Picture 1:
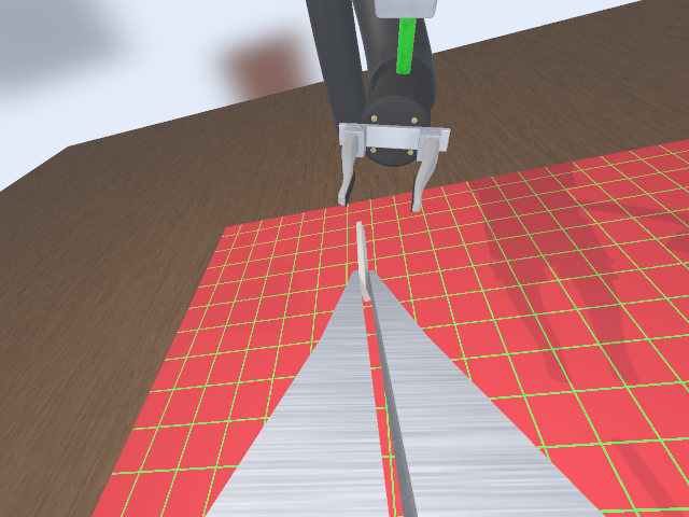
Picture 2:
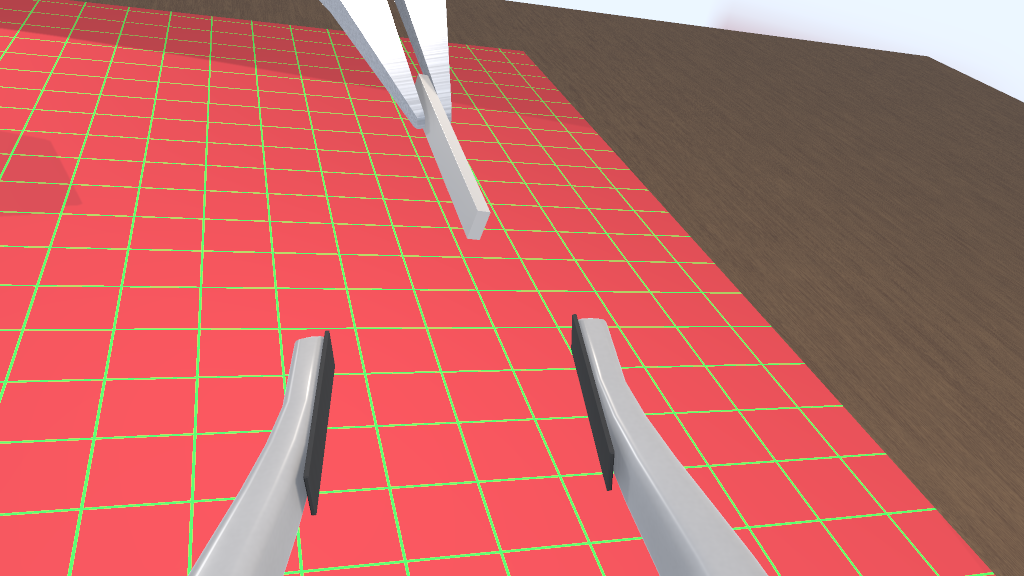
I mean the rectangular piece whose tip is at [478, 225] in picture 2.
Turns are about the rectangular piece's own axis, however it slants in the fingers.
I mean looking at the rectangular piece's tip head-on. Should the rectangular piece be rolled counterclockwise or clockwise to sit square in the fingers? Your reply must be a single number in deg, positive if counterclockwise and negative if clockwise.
20
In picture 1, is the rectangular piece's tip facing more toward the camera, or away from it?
away
